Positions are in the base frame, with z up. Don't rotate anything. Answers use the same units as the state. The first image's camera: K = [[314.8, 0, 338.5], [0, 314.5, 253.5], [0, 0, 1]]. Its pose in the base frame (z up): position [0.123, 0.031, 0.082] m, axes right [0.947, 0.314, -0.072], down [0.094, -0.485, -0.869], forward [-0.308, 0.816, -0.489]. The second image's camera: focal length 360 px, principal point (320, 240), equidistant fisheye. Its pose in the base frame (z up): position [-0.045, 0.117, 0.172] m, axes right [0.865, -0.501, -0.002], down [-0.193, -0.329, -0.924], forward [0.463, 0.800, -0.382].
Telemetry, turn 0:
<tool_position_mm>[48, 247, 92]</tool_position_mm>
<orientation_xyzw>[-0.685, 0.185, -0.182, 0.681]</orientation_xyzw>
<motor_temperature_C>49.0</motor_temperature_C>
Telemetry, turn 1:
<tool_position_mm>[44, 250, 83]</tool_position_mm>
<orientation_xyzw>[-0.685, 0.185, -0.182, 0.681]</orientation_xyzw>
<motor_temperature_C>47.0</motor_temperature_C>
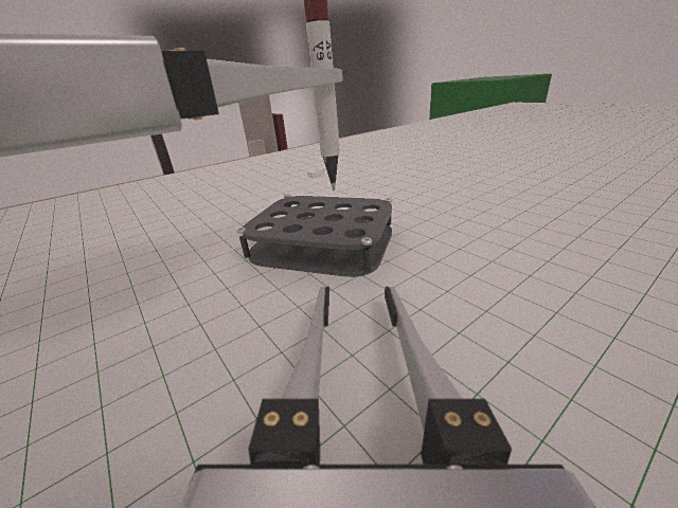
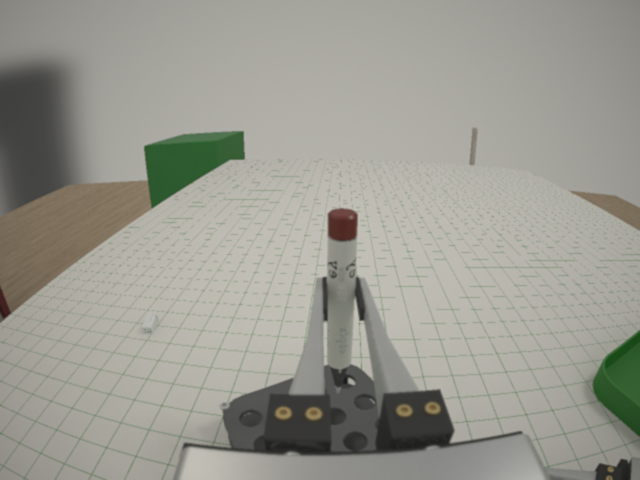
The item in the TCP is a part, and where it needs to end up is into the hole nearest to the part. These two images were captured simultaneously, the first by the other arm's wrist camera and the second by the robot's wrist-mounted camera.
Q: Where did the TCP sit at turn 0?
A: [48, 247, 92]
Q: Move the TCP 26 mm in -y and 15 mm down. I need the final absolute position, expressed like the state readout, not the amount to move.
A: [44, 224, 68]
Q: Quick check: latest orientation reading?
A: [-0.685, 0.185, -0.182, 0.681]
